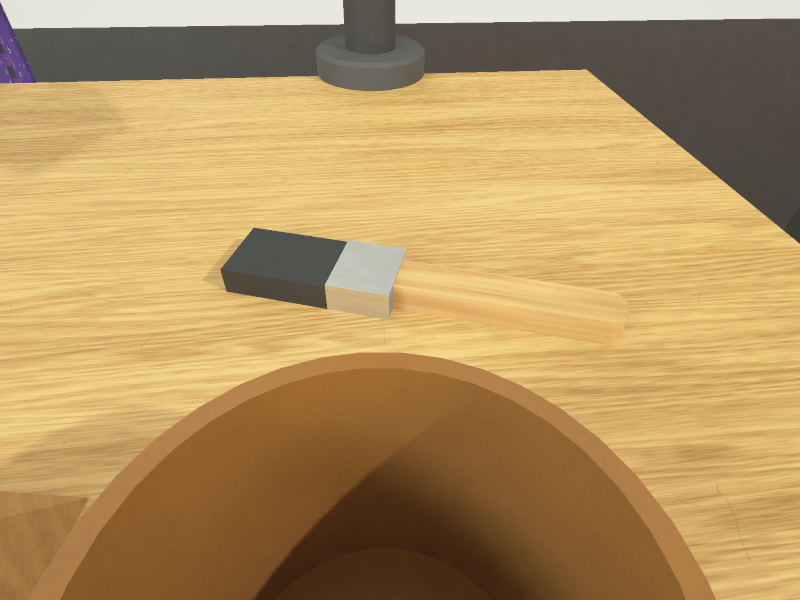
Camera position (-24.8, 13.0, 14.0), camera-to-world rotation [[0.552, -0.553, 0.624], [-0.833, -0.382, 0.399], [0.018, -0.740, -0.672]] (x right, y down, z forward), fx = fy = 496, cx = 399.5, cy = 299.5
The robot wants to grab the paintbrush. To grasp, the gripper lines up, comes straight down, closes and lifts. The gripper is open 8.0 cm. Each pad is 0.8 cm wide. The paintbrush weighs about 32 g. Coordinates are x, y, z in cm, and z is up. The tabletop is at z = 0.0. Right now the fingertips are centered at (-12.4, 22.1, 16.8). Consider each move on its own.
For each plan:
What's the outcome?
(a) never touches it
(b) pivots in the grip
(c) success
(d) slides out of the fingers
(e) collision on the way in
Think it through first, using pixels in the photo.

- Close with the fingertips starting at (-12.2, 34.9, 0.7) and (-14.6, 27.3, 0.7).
Open fingertips: (177, 193) and (246, 270)
Their height above the table: 0.7 cm
Way in: a finger hits the paintbrush at (251, 259).
Answer: e

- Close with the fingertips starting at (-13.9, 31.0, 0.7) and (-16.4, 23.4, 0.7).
Open fingertips: (200, 233) and (285, 331)
Their height above the table: 0.7 cm
Way in: clear.
The fingers overlap it by 0.5 cm from their tips.
They meet a corner or a slope.
That's too steep for friction to hold.
Answer: d

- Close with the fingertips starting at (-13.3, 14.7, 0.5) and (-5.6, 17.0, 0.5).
Open fingertips: (538, 386) and (554, 252)
Their height above the table: 0.5 cm
Way in: clear.
The fingers overlap it by 0.7 cm from their tips.
Width at the pads: 1.8 cm
Once gripped, the pads press on it head-on.
Weight: about 32 g
Center of mass: (399, 283), 6.1 cm horizontally from the middle of where it's gripped
The pads can hold that.
Answer: c
